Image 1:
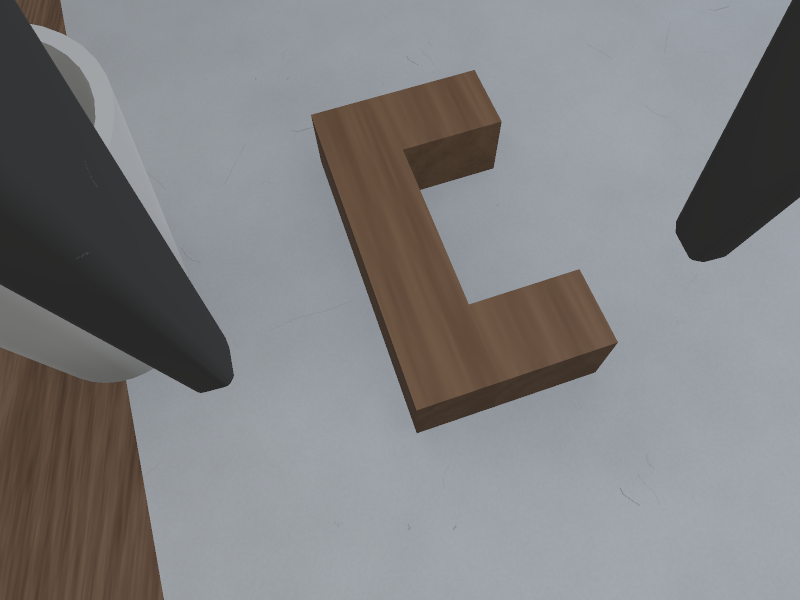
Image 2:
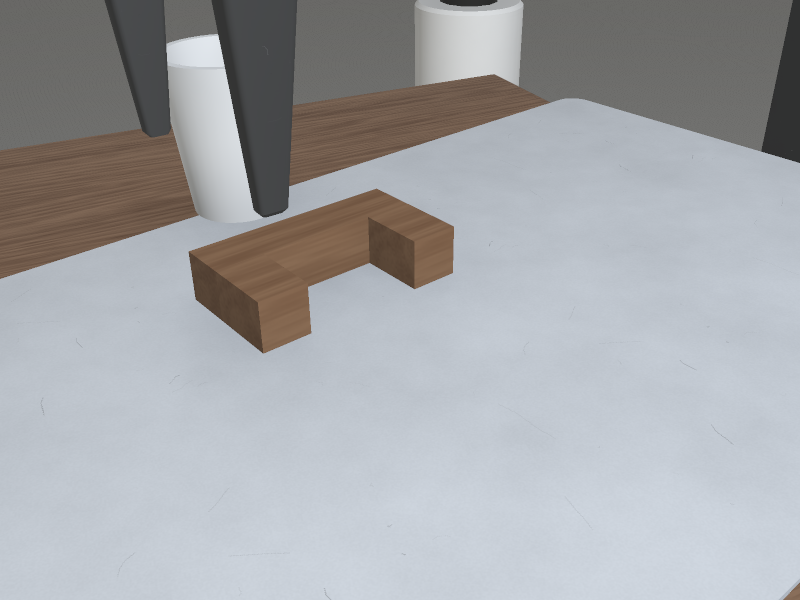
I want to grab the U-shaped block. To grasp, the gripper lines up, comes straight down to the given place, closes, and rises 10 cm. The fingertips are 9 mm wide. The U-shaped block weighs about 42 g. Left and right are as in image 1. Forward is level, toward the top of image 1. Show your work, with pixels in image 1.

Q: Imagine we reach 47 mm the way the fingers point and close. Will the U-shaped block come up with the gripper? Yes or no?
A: Open fingertips: [282, 427] and [613, 338]
Their height above the table: 10 mm
Way in: clear.
The fingers overlap it by 11 mm from their tips.
Width at the pads: 51 mm
Once gripped, the pads press on it head-on.
Weight: about 42 g
Center of mass: [430, 243], 40 mm horizontally from the middle of where it's gripped
The pads can hold that.
Answer: Yes
